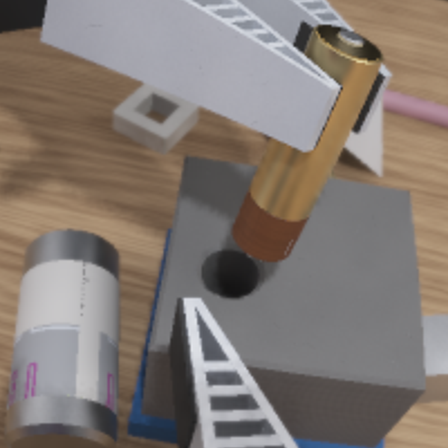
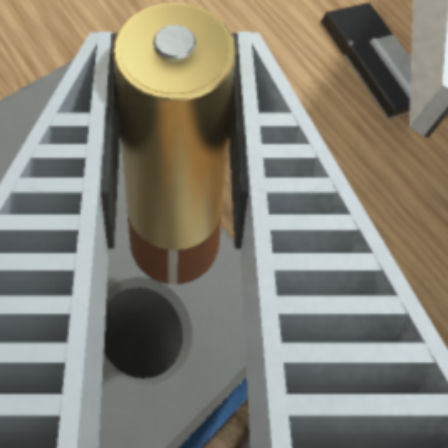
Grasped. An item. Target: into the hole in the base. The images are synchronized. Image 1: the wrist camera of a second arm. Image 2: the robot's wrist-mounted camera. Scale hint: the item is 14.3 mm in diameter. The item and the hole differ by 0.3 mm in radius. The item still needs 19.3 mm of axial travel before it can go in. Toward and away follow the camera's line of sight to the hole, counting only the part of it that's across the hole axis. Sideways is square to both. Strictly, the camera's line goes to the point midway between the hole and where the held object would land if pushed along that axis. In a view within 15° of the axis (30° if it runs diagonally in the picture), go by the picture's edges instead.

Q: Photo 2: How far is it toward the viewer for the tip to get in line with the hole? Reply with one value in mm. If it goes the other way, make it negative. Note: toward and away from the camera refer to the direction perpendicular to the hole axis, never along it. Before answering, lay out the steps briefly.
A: Photo 2: tip at [174, 240], hole at [143, 328]
Photo 1: tip at [261, 240], hole at [231, 270]
Let g be the gap along the axis, d the offset away from photo 2's camera, and s the offset to the right in photo 2
s ≈ -3.0 mm
In photo 2 it looks 13.1 mm out along the axis: 0.41 g + 0.91 d + 0.02 s = 13.1
In photo 1 it looks 8.1 mm out along the axis: 0.59 g - 0.74 d - 0.31 s = 8.1
Solving: g = 19.4 mm, d = 5.7 mm
Answer: 5.7
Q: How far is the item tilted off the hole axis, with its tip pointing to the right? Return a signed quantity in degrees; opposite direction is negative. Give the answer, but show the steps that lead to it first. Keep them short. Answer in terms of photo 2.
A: Tip at [174, 240]
50 mm back along its center line: [174, 46]
If it were straight, that would be at [285, 52]
The difference has a component of 95.0 px to the left
At about 8.54 px/mm, that's 95.0 / 8.54 = 11.1 mm
Its top leans asin(11.1 / 50) = 13° that way, so its tip points to the right
Answer: 13
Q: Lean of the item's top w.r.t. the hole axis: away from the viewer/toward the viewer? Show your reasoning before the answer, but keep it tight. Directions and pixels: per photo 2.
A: Tip at [174, 240]
50 mm back along its center line: [174, 46]
If it were straight, that would be at [285, 52]
The difference has a component of 44.6 px toward the viewer
At about 6.34 px/mm, that's 44.6 / 6.34 = 7.0 mm
Its top leans asin(7.0 / 50) = 8° that way, so its tip points away from the viewer
Answer: Toward
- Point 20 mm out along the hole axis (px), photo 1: [243, 219]
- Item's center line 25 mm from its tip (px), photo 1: [303, 150]
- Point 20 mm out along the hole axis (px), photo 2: [174, 279]
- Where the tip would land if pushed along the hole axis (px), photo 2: [145, 289]
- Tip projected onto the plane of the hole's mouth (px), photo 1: [247, 288]
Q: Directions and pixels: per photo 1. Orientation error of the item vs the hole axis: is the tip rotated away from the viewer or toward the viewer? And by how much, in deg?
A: 13 degrees toward
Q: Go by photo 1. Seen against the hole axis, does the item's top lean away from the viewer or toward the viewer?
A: Away
